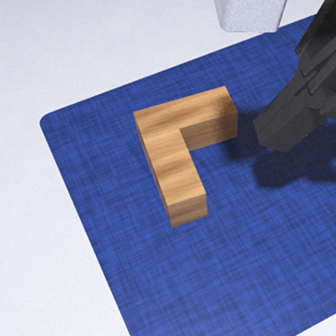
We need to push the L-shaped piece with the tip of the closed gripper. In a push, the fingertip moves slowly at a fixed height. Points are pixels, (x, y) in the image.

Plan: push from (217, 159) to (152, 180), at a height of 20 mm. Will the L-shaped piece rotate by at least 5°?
Yes
